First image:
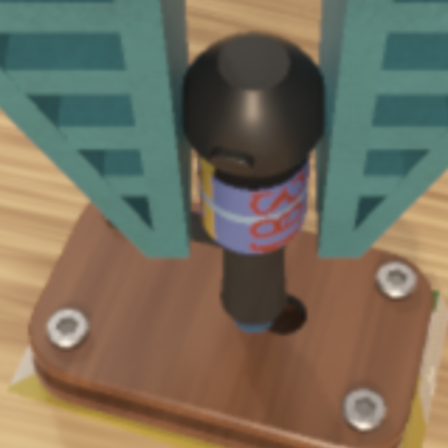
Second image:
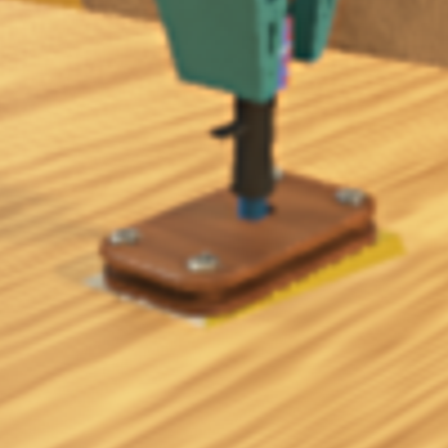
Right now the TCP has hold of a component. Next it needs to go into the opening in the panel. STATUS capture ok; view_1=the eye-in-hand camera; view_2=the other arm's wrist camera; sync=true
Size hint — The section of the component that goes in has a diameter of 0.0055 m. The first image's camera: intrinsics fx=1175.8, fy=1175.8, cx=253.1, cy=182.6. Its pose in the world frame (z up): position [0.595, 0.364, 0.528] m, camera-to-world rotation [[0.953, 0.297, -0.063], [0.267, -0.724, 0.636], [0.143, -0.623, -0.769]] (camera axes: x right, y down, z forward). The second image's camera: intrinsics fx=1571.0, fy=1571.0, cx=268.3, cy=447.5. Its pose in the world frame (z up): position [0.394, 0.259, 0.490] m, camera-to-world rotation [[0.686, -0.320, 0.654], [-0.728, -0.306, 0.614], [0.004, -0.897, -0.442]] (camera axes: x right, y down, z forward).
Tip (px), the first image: (253, 314)
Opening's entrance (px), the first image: (282, 313)
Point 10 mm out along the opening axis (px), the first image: (288, 267)
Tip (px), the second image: (251, 214)
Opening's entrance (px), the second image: (258, 209)
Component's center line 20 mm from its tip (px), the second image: (254, 110)
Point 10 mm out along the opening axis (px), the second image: (255, 157)
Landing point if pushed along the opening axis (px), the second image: (252, 217)
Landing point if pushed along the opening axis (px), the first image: (253, 316)

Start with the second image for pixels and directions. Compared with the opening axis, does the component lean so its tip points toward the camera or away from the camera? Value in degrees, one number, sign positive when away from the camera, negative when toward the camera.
6.6

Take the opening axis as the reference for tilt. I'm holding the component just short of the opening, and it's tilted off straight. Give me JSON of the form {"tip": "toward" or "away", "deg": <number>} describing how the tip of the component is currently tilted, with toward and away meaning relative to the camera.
{"tip": "away", "deg": 6.6}

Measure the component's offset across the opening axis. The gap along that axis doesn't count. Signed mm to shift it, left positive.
-1 mm

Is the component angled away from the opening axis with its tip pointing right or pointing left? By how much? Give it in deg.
Left, 4.7°

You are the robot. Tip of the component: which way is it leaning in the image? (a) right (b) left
b

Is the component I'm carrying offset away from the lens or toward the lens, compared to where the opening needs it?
It's offset toward the lens.

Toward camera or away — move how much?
3 mm away from the camera.

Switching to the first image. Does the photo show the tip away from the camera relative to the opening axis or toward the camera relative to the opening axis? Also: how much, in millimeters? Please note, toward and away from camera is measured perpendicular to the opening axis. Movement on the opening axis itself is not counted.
Toward, 1 mm

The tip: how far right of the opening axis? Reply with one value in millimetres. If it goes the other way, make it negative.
-4

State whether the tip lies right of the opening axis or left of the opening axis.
Left
